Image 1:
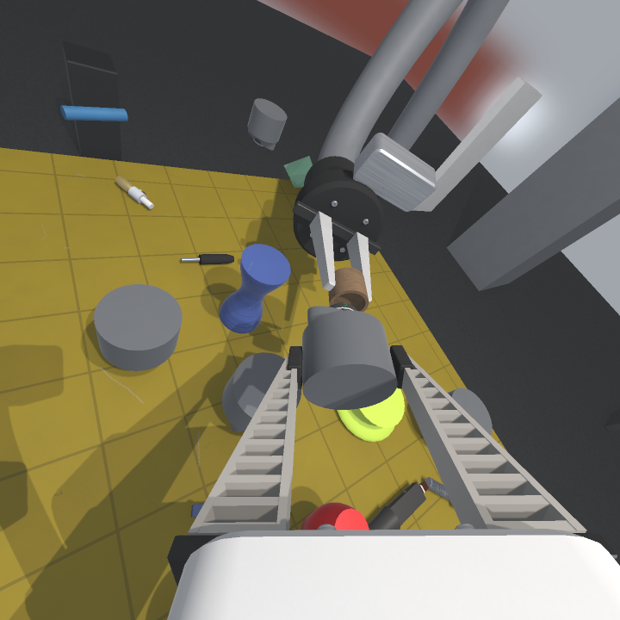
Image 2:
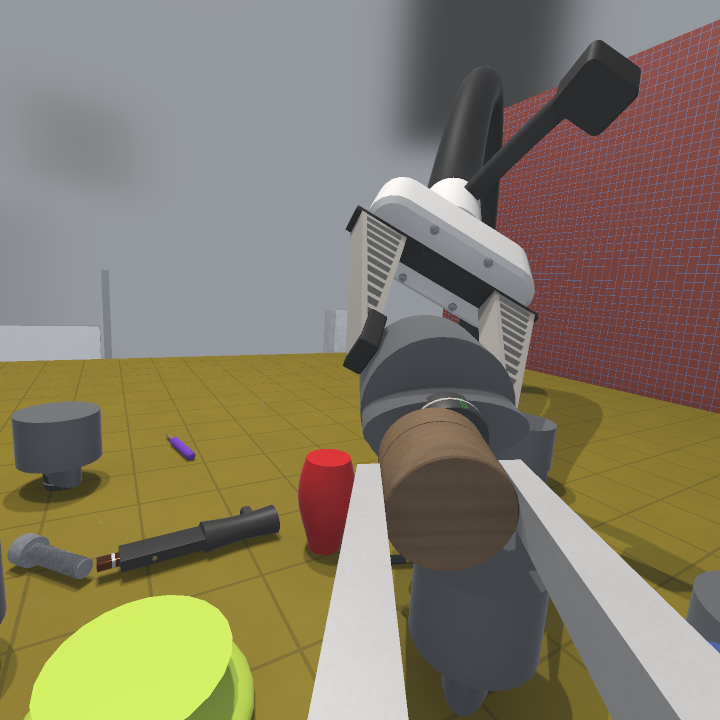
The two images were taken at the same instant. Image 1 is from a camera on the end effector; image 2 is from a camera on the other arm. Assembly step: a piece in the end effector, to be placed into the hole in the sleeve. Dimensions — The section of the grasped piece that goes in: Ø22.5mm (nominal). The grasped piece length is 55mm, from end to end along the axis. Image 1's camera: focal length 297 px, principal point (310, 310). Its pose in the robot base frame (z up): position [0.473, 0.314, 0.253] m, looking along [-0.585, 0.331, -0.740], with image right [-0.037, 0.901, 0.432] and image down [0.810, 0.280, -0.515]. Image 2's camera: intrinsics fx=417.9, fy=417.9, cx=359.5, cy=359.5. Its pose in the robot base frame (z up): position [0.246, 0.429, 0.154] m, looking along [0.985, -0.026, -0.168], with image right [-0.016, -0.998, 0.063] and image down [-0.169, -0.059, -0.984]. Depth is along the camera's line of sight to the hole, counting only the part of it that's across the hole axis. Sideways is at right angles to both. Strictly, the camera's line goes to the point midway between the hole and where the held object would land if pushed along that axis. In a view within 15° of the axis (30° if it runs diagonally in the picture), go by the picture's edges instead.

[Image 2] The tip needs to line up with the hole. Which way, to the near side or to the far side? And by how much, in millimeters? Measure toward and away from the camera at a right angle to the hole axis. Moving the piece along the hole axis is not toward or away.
Near side, 4.2 mm

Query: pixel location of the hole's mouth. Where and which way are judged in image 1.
(349, 304)

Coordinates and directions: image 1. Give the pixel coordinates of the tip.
(340, 313)

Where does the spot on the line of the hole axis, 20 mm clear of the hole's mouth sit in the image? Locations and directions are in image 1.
(352, 326)

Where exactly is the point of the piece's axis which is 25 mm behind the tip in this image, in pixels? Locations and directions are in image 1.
(343, 344)

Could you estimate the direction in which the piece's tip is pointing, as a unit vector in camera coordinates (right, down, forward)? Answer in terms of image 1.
[-0.02, -0.74, 0.68]

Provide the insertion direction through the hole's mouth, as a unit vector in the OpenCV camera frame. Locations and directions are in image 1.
[-0.01, -0.74, 0.67]

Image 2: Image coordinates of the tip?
(451, 442)

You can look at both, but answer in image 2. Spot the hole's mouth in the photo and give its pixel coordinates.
(431, 457)

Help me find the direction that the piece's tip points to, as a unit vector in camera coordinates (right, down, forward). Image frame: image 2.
[0.01, 0.30, -0.95]

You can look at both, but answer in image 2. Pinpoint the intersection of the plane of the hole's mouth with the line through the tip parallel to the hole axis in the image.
(460, 461)

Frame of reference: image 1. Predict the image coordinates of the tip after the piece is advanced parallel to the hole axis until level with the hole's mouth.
(338, 302)

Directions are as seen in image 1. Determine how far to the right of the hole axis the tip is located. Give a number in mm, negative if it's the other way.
-6.8

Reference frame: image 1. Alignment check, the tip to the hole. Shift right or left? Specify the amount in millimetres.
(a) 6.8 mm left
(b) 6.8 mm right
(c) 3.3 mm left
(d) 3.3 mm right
b
